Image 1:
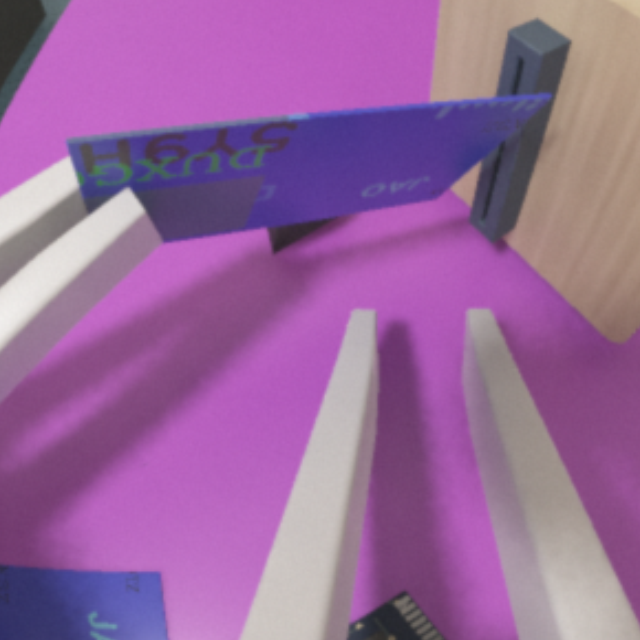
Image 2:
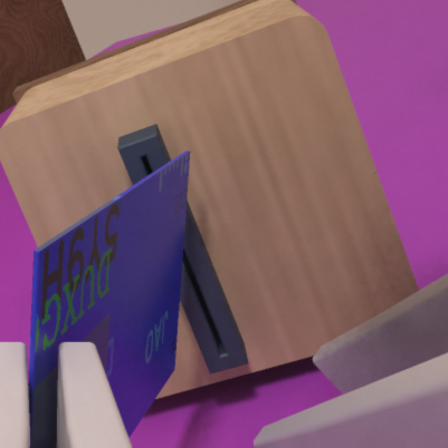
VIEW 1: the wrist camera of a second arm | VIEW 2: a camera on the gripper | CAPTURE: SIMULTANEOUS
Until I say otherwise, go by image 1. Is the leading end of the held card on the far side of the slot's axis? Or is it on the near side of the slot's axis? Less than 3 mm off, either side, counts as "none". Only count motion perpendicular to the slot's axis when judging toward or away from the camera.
none
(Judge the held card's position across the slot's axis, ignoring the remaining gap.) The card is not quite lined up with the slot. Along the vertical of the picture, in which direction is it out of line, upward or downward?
Upward
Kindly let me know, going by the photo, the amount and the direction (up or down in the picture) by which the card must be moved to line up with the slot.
Down, 1.1 mm
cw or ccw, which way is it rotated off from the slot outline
cw
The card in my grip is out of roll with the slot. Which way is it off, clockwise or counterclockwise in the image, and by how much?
Clockwise, by 23.5°.
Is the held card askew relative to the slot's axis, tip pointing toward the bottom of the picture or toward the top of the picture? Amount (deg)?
Down, 17.4°
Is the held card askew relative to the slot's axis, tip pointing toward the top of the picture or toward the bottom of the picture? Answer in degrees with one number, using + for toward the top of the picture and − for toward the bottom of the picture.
-17.4
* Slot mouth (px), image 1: (499, 152)
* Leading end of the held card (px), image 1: (485, 154)
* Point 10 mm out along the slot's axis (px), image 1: (467, 170)
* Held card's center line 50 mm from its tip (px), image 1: (272, 183)
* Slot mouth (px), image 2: (184, 258)
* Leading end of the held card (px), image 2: (180, 262)
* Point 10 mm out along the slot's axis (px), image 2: (185, 275)
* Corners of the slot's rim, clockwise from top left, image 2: (142, 162), (147, 160), (224, 350), (219, 352)
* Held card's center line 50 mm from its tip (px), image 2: (110, 338)
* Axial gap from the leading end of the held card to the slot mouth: 4.0 mm
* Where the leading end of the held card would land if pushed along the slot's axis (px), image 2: (180, 255)
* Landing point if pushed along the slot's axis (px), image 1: (497, 147)
